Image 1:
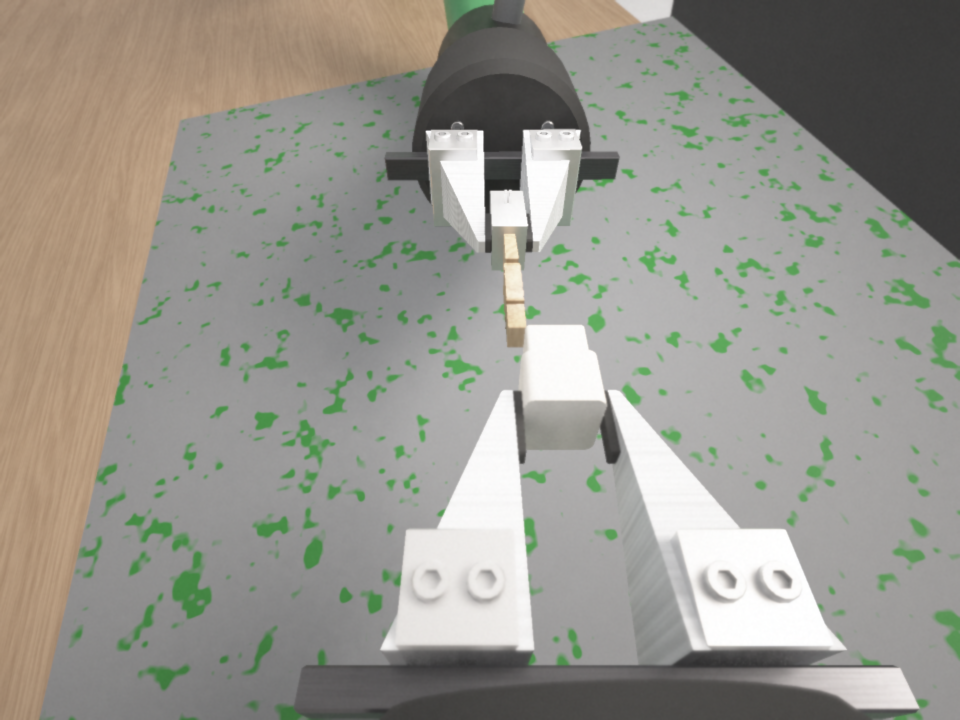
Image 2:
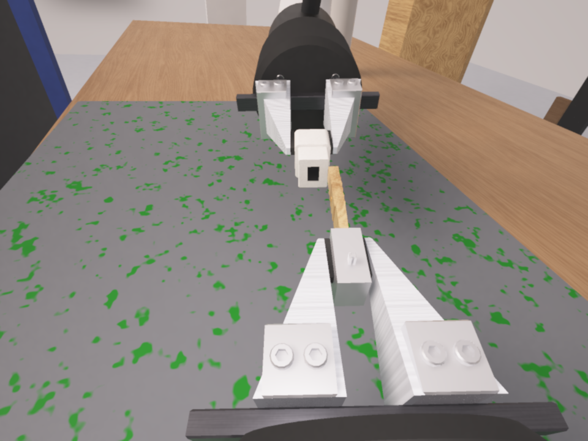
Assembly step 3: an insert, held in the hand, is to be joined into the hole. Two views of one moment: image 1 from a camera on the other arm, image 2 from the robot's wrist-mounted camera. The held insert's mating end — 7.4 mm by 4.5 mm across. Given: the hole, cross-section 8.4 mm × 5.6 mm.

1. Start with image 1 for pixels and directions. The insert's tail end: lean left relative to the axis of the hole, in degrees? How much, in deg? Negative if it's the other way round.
+1
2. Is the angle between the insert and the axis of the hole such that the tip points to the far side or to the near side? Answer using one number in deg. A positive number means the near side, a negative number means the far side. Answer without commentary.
+3
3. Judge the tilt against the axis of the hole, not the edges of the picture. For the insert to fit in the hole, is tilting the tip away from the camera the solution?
Yes
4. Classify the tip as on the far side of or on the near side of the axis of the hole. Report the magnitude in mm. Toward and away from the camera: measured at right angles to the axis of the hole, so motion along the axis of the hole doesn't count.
3.4 mm to the near side
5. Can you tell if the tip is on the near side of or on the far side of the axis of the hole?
near side
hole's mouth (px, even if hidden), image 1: (551,348)
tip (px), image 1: (516,337)
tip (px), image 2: (332,172)
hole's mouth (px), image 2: (313,173)
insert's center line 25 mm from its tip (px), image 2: (338,211)
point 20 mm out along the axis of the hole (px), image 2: (315,202)
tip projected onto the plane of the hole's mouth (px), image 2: (332,170)
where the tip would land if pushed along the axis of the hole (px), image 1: (516,342)
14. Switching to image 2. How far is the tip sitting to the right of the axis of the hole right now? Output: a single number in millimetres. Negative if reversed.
+9.1
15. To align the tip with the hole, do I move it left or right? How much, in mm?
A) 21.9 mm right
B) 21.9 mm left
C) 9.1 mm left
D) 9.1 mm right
C
